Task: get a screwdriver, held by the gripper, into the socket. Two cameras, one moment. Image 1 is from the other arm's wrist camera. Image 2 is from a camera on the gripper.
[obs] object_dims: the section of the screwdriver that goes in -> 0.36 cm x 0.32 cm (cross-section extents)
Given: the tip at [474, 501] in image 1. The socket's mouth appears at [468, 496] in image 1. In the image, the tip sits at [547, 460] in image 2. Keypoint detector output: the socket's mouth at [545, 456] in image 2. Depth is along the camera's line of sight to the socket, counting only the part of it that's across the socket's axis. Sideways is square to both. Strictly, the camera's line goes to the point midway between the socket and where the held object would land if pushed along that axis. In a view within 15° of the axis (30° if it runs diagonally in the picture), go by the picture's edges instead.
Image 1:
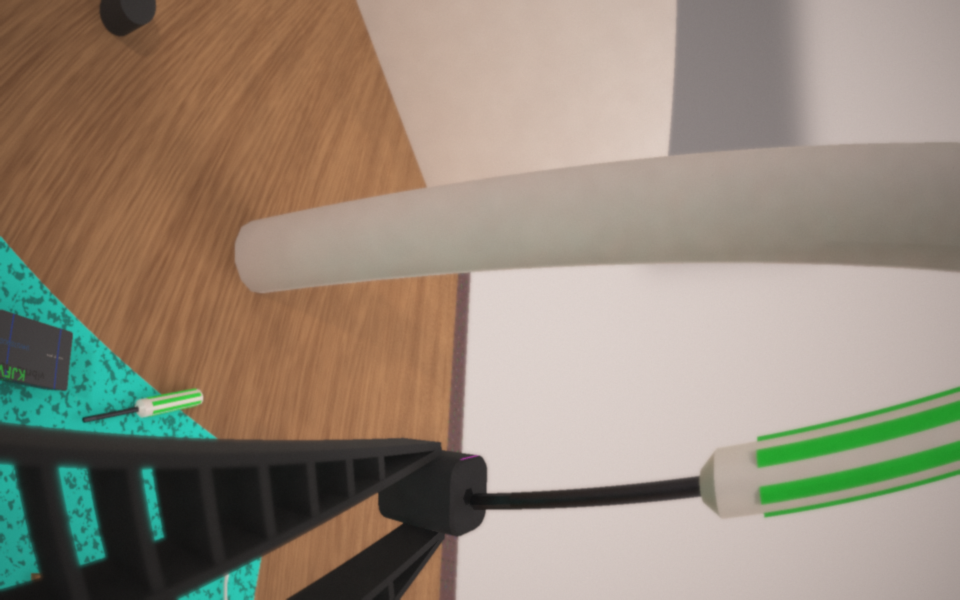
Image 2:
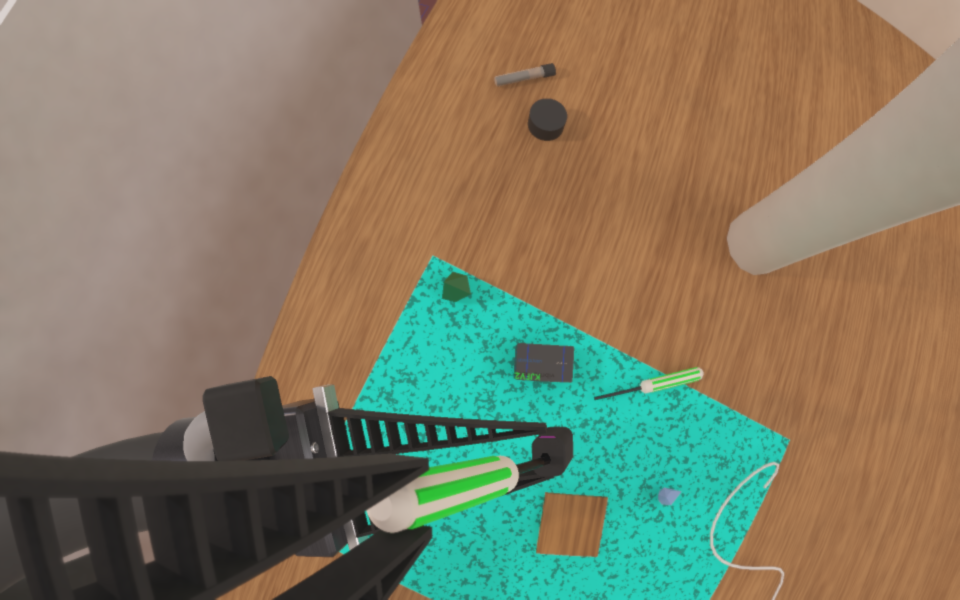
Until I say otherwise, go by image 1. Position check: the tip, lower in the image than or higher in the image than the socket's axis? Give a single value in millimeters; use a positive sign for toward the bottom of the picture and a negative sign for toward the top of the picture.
1

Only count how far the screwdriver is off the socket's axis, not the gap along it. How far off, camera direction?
1 mm too far from the camera.

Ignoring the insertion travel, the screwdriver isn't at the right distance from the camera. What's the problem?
It's too far from the camera.

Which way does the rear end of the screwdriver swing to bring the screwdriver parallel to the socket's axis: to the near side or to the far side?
Far side

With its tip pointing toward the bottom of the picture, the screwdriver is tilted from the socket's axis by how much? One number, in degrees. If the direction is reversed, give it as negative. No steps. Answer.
9.1

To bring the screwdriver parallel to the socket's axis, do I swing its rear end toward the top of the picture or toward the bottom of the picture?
Down

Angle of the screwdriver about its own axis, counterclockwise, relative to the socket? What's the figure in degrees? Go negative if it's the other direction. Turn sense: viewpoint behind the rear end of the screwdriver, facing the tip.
10.7

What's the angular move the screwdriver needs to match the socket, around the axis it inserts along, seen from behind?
10.7 degrees clockwise

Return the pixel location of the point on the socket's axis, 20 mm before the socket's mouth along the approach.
[557, 511]

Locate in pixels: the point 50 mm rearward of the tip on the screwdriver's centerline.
[718, 483]

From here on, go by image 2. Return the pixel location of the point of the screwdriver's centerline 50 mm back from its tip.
[500, 474]

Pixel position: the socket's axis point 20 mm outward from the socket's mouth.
[533, 471]

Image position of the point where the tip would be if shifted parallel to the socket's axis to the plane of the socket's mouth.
[547, 459]

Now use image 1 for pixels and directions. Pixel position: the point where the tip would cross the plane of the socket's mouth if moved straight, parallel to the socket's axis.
[470, 501]
